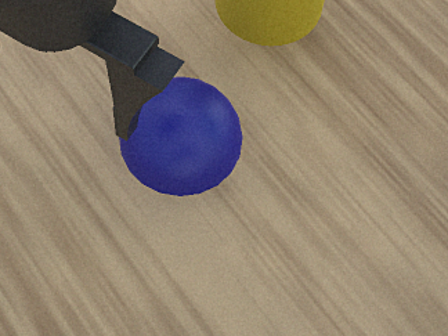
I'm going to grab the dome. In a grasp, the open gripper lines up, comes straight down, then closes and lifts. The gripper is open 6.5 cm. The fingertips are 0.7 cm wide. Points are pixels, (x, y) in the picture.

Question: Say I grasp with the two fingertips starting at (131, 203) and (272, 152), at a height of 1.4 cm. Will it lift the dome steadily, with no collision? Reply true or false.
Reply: false
